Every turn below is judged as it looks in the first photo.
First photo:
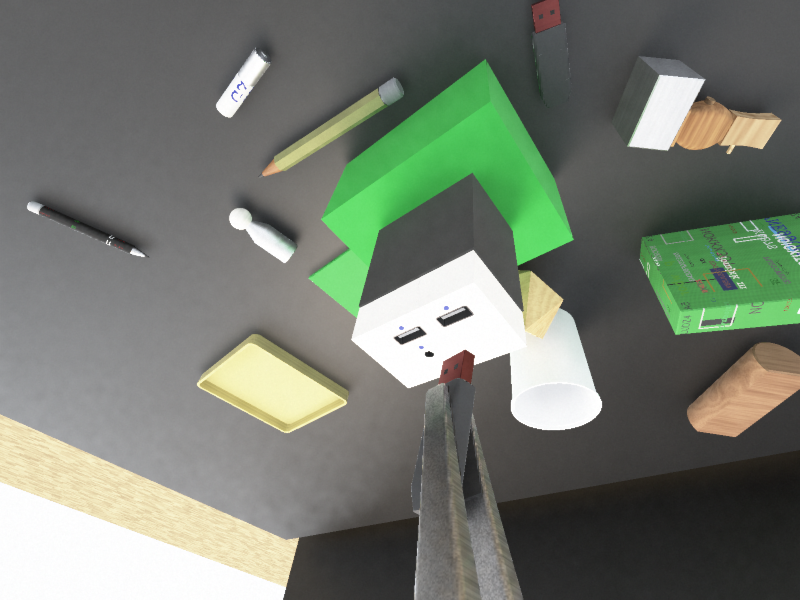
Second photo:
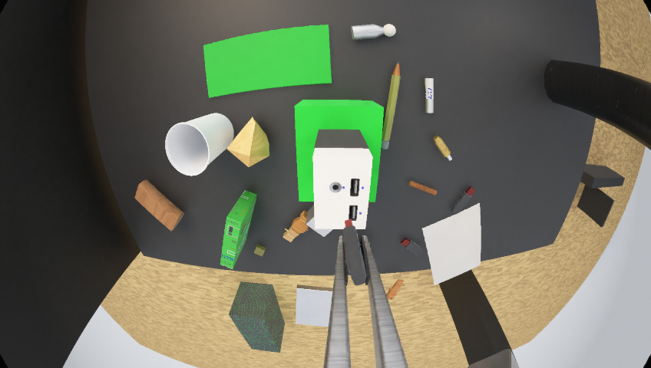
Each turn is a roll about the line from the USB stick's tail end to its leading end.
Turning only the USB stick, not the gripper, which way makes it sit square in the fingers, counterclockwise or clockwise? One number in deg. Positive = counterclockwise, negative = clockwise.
-17

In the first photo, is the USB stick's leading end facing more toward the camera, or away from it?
away
